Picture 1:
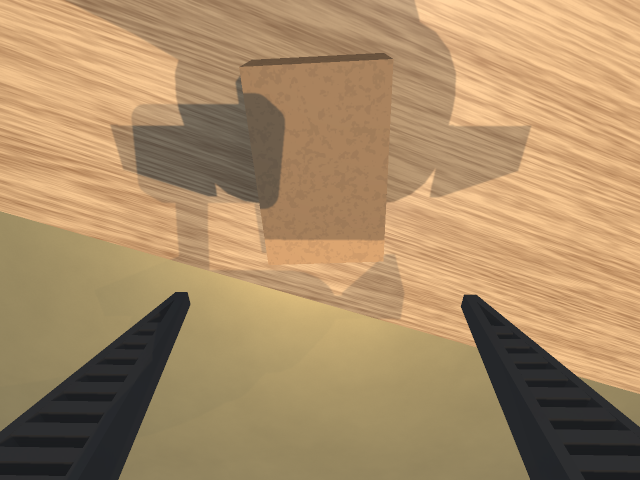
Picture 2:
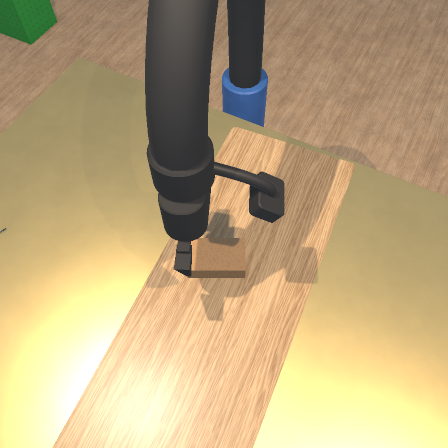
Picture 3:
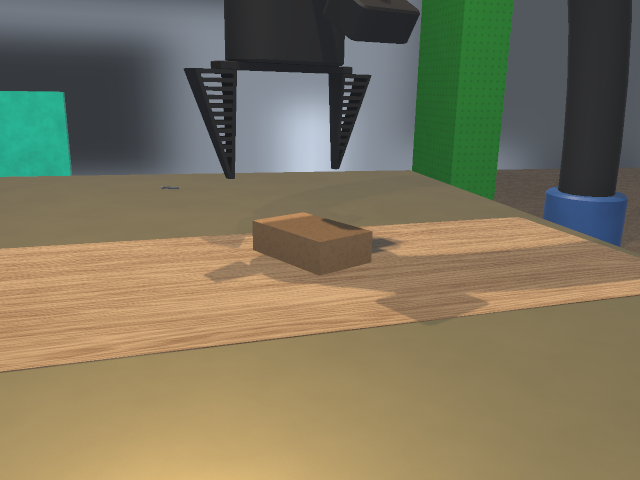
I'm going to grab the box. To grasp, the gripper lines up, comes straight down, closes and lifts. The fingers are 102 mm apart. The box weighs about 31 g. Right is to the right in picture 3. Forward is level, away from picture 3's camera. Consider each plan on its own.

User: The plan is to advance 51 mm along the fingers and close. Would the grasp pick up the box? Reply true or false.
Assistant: true

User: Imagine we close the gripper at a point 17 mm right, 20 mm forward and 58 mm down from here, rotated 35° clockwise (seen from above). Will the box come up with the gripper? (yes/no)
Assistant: no

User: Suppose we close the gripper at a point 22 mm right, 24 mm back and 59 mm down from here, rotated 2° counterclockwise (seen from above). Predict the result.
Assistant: It's held firmly, and lifts cleanly.
